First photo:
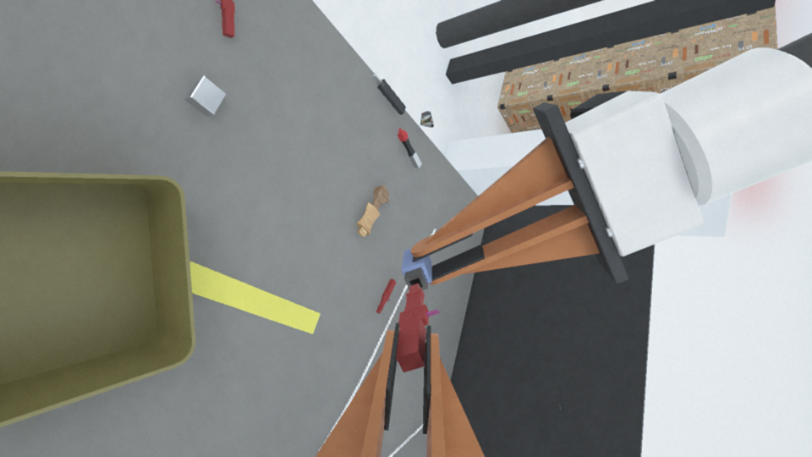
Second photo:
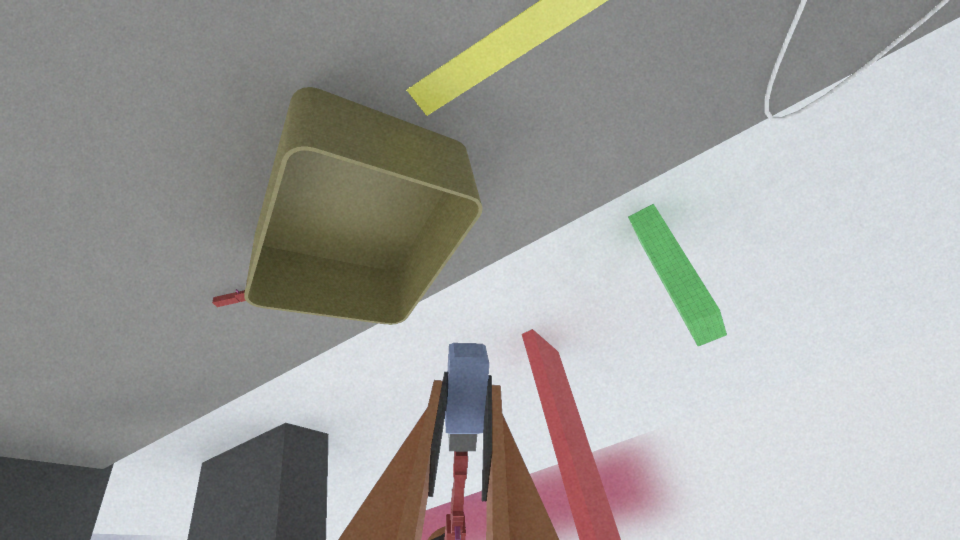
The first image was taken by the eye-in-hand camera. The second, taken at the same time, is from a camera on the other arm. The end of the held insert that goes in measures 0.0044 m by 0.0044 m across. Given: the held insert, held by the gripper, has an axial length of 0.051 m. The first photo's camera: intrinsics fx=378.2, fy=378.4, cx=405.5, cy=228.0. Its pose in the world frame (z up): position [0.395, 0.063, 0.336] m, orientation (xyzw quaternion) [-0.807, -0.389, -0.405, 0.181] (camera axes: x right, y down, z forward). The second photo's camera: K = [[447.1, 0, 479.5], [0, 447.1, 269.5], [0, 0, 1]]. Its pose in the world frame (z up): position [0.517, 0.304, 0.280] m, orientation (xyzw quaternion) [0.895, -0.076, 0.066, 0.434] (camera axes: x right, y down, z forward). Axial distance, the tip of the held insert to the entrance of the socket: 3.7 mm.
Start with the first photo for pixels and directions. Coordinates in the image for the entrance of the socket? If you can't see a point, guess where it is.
(415, 284)
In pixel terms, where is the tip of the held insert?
(415, 288)
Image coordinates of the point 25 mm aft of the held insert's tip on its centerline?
(413, 318)
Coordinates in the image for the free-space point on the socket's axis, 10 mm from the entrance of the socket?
(415, 294)
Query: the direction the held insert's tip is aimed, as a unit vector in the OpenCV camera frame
[0.06, -0.34, 0.94]
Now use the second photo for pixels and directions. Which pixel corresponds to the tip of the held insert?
(461, 452)
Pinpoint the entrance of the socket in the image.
(461, 442)
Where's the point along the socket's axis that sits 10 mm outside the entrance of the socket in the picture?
(459, 467)
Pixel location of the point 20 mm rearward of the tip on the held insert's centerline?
(457, 501)
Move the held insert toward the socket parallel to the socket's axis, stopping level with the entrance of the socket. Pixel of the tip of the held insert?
(462, 442)
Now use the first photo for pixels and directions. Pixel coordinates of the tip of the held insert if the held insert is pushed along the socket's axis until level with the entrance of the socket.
(416, 284)
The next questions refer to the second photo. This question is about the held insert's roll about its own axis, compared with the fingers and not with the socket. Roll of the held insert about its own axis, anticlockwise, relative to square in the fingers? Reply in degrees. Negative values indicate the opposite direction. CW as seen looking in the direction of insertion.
25.8
